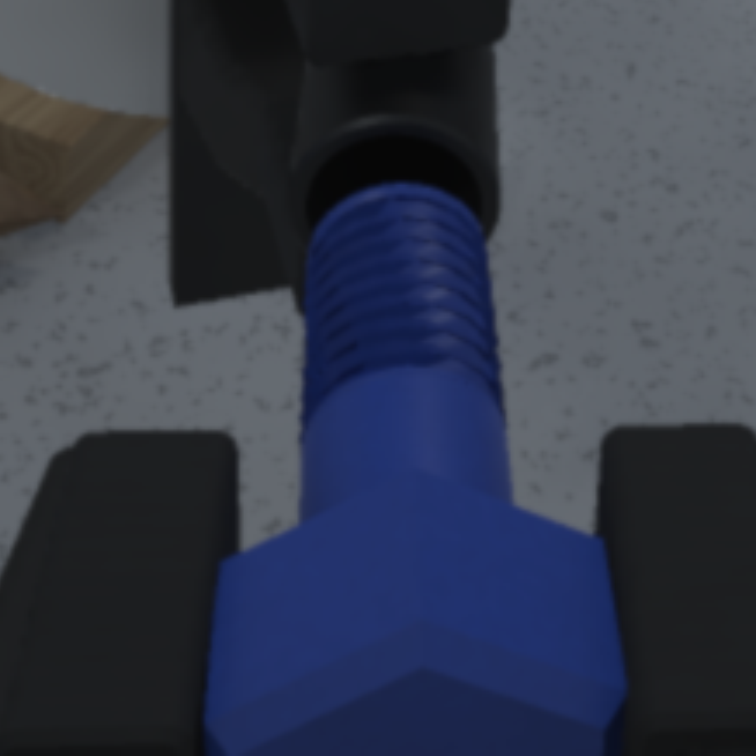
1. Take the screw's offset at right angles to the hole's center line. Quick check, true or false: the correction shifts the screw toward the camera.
False
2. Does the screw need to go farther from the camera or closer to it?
Farther from the camera, by 3.0 mm.
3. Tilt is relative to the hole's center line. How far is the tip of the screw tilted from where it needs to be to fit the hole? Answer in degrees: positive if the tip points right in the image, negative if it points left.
-3°
